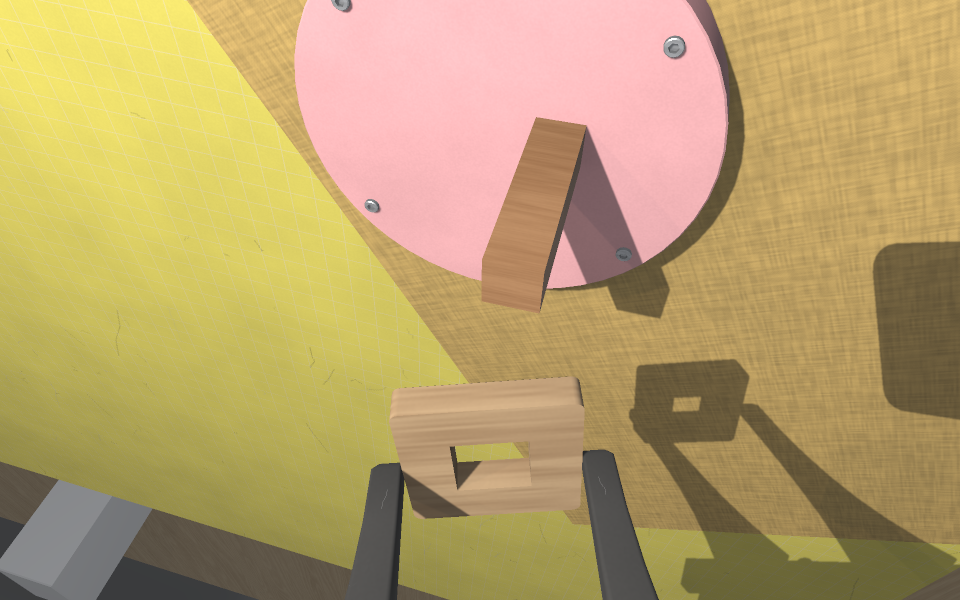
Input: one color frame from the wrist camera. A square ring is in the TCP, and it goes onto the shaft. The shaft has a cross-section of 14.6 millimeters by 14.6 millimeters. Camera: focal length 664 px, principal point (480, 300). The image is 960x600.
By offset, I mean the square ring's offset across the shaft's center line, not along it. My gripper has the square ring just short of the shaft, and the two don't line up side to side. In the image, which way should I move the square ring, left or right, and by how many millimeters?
Left, 5.6 mm
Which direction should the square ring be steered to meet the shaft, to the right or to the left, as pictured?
It should be steered to the left.
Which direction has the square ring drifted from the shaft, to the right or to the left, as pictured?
It has drifted to the right.
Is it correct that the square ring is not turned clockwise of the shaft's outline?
Yes
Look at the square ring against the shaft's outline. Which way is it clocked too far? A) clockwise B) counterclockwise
B
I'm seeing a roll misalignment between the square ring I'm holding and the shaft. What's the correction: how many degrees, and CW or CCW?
5.7° CW
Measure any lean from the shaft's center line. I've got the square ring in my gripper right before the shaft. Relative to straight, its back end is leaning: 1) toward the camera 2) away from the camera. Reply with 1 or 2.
1
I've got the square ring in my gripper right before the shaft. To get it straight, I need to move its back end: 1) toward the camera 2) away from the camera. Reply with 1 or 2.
2
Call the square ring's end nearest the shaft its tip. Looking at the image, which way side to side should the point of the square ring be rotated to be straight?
Right
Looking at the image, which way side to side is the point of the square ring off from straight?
Left
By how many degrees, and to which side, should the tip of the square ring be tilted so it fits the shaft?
15.2° to the right
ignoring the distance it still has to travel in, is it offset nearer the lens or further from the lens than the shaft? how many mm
further from the lens, 8.6 mm
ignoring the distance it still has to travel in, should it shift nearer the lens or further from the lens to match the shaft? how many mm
nearer the lens, 8.6 mm
